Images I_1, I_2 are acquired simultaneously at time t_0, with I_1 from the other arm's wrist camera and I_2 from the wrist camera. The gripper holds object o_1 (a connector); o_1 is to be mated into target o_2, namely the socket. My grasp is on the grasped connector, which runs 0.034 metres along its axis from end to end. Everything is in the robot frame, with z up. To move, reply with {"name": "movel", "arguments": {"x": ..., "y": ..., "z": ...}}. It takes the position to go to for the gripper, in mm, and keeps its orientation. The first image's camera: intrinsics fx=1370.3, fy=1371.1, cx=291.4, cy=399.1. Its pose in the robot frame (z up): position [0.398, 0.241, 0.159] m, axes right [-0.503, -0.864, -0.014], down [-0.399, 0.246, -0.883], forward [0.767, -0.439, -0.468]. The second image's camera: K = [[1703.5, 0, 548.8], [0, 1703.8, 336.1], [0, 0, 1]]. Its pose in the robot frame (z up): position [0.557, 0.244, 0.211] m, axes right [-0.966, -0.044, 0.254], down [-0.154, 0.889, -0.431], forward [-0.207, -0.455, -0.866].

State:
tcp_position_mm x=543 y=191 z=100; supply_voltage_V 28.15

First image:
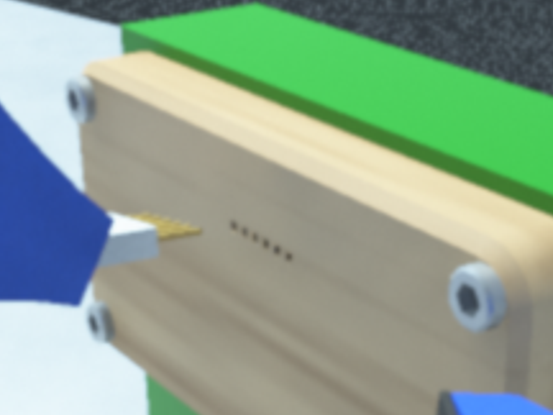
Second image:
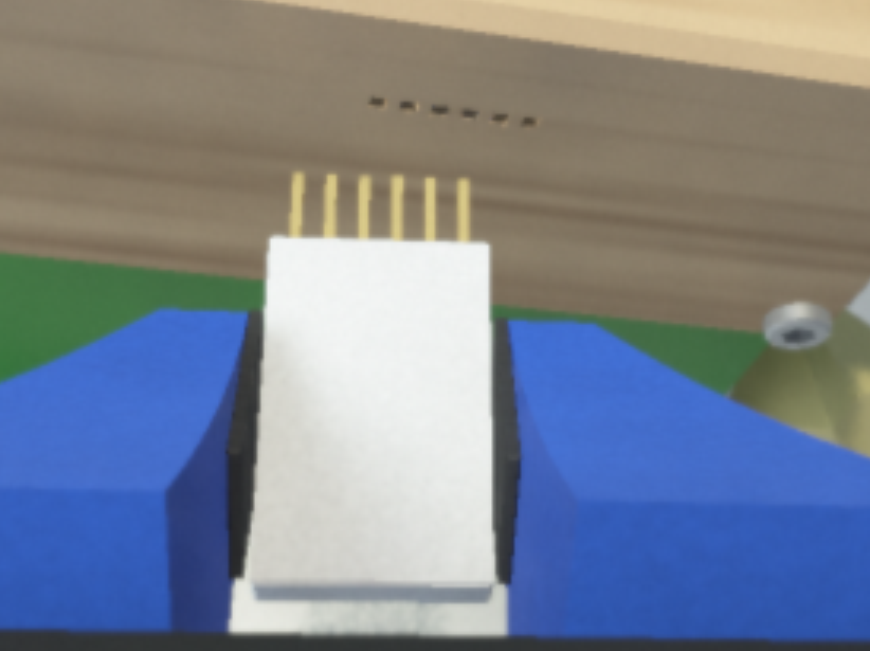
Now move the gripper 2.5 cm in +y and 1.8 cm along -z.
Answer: {"name": "movel", "arguments": {"x": 543, "y": 216, "z": 82}}
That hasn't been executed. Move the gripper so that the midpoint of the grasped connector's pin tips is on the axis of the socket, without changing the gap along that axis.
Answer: {"name": "movel", "arguments": {"x": 537, "y": 191, "z": 98}}
